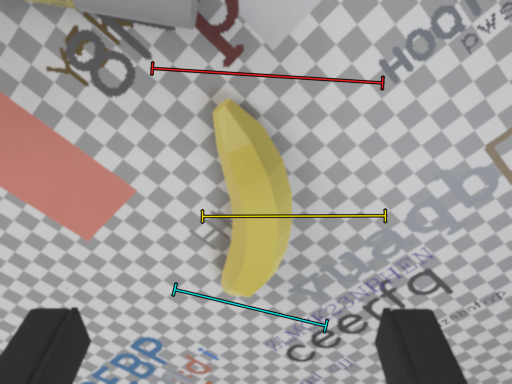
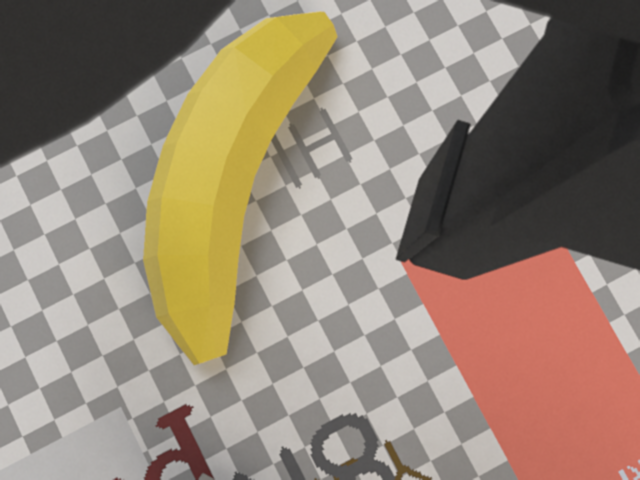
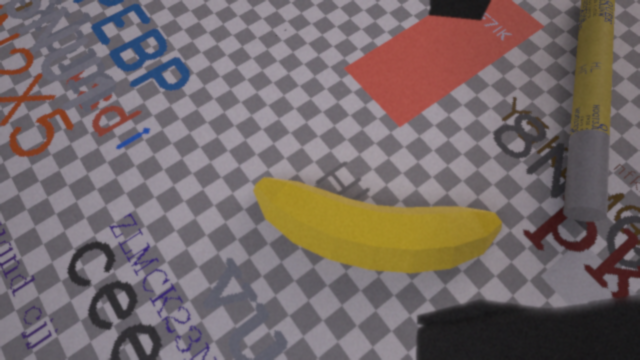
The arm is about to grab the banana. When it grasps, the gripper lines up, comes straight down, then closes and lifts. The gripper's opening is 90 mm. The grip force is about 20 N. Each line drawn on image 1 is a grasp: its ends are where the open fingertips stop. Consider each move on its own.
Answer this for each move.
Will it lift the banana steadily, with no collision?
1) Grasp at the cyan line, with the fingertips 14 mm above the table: No
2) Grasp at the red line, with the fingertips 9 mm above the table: No
